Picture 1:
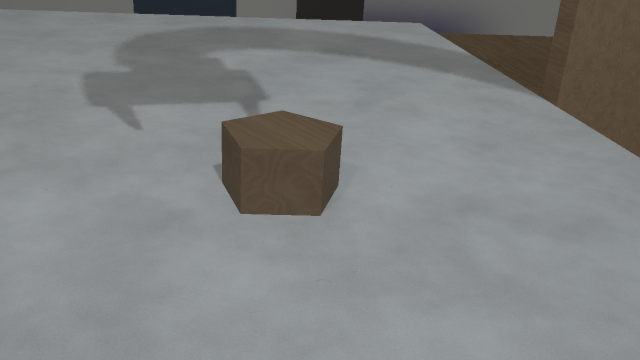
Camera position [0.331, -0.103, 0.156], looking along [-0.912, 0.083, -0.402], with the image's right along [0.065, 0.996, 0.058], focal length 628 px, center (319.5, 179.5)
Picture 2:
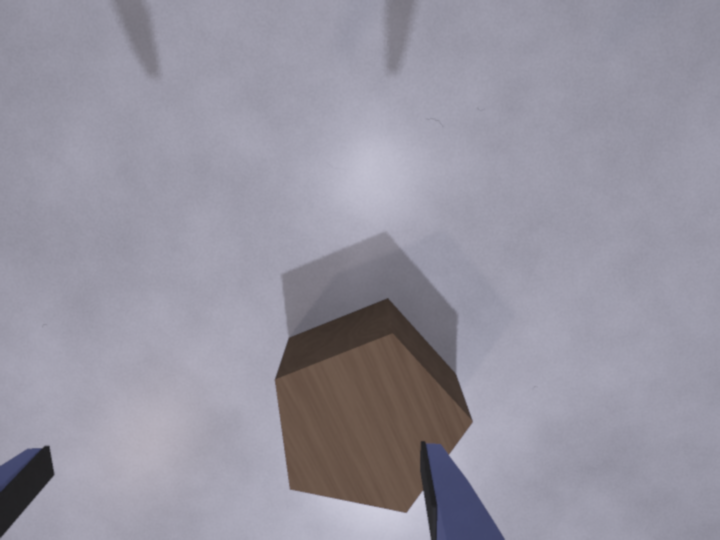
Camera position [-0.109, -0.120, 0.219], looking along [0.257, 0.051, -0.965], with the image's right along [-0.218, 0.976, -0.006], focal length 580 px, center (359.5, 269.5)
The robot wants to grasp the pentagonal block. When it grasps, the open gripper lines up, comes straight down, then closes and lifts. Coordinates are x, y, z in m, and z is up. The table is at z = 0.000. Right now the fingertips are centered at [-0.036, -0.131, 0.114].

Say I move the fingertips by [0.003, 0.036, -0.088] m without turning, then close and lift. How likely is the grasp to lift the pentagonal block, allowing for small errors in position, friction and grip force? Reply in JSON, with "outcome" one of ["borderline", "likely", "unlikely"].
{"outcome": "unlikely"}

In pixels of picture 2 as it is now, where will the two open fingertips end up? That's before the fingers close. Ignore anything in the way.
[280, 345] and [492, 342]

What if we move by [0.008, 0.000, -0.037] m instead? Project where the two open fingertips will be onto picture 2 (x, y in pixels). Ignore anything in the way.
[120, 408] and [399, 405]

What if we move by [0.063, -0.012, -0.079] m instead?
[118, 475] and [326, 472]
